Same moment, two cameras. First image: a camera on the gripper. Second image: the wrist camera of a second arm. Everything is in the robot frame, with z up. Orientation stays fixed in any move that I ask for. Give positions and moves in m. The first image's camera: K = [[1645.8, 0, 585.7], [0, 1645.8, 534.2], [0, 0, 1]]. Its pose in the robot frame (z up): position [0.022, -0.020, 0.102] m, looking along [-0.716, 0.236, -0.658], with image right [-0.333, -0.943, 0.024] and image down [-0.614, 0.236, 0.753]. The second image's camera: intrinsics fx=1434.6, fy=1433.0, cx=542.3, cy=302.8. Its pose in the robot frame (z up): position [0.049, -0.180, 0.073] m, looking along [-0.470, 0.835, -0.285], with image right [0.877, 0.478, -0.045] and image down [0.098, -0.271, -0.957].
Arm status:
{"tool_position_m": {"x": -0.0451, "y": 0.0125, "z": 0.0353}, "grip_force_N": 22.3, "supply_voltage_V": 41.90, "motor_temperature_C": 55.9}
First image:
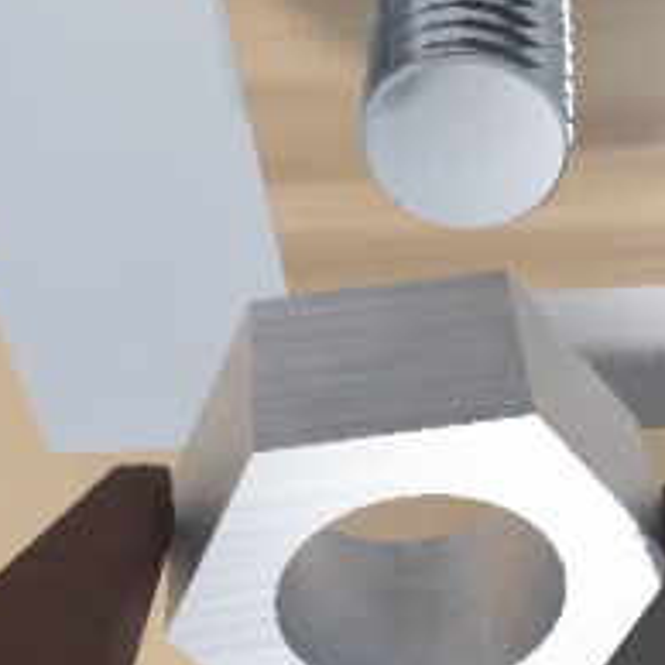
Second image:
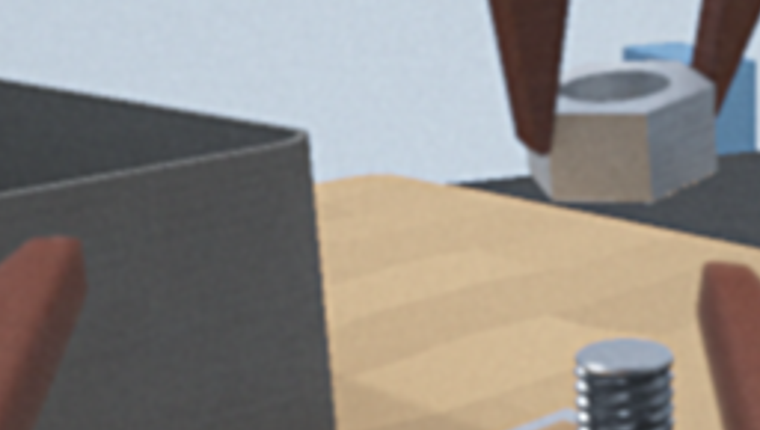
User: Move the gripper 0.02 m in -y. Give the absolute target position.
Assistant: {"x": -0.0451, "y": -0.0075, "z": 0.0353}
